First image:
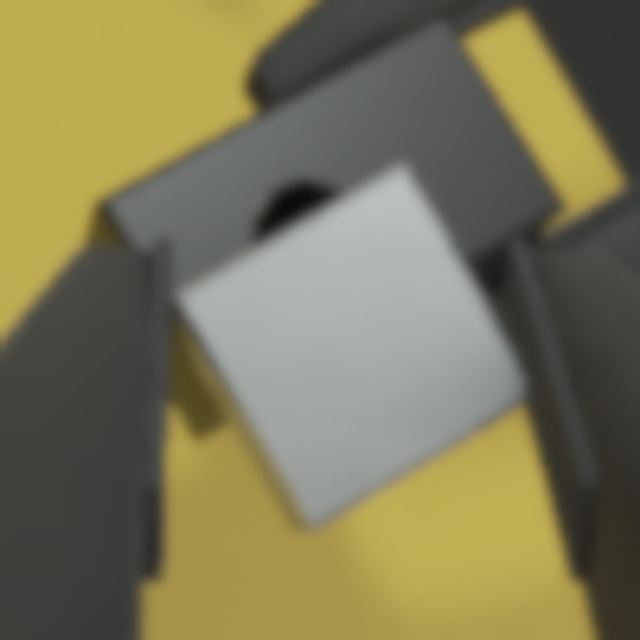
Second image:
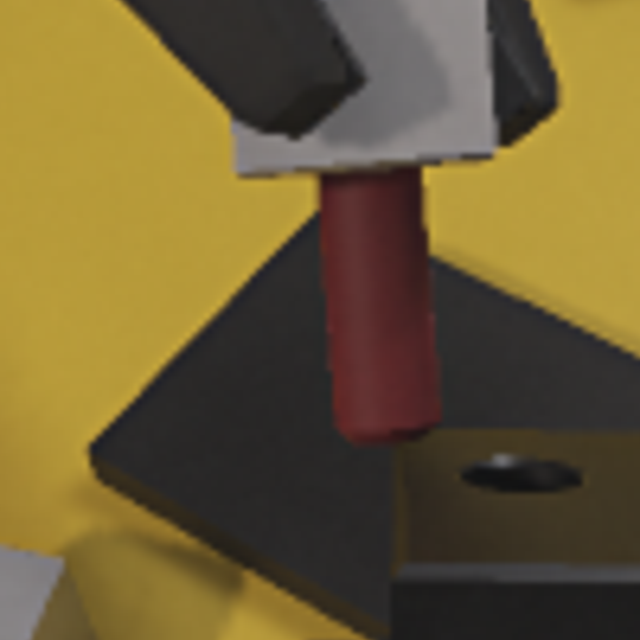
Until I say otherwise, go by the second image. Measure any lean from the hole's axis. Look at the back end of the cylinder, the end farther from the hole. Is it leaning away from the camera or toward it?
Away
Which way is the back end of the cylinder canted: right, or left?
It's canted left.
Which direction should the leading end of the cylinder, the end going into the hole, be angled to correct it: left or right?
left
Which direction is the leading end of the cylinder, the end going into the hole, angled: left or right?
right
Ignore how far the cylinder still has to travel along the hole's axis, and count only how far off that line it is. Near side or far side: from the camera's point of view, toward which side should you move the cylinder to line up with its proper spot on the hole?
Near side
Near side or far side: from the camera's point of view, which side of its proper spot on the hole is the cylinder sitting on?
Far side
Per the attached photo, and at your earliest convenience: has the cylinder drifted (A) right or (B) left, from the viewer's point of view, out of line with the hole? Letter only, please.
B
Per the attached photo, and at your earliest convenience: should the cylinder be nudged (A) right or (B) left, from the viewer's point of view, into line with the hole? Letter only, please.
A
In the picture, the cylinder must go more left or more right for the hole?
More right
